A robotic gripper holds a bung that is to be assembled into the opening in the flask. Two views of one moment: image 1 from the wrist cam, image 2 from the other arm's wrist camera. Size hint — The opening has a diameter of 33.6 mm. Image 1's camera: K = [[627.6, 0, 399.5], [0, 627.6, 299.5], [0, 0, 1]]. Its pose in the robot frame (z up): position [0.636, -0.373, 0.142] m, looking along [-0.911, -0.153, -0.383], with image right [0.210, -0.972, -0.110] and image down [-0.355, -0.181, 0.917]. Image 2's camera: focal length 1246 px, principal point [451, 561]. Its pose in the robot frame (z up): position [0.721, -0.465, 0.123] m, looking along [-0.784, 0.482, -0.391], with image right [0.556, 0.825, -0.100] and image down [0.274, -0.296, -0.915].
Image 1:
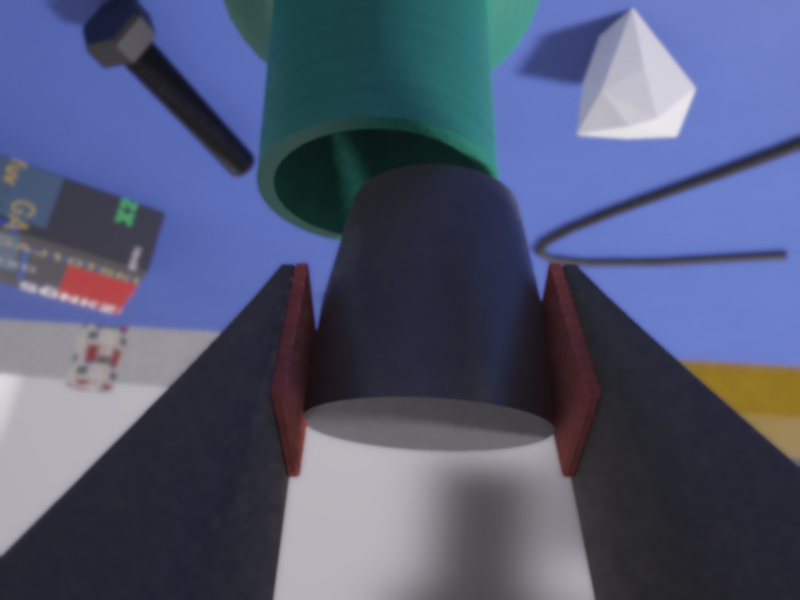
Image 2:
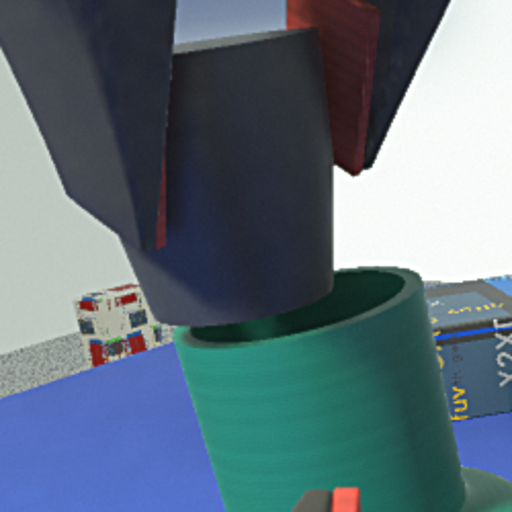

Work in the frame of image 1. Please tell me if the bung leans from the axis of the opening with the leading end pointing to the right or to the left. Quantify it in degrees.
3.2° right
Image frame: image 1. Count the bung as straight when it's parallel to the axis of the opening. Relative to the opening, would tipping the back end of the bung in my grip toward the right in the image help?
Yes
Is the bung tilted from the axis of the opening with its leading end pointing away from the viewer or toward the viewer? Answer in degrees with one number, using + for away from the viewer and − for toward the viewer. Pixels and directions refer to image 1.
2.1
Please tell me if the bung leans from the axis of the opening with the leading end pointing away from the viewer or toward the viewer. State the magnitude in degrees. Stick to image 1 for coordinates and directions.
2.1° away
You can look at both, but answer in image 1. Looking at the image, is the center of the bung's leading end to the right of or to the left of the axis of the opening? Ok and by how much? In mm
9.2 mm right
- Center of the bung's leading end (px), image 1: [435, 213]
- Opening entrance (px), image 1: [378, 192]
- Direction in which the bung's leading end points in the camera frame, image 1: [0.06, -0.92, 0.40]
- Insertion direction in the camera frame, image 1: [0.00, -0.93, 0.36]
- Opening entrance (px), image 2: [297, 304]
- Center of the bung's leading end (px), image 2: [243, 299]
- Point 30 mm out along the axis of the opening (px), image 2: [245, 99]
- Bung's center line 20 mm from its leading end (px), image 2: [214, 159]
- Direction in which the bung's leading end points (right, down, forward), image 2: [0.13, 0.89, 0.43]
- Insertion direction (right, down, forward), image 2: [0.19, 0.88, 0.44]
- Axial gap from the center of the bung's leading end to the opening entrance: 3.8 mm
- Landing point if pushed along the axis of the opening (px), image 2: [250, 324]
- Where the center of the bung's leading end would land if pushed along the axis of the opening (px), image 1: [434, 192]
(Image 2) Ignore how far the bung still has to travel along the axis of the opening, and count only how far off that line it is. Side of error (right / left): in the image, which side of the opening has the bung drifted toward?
Left
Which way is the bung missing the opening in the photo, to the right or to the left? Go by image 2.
It's missing it to the left.
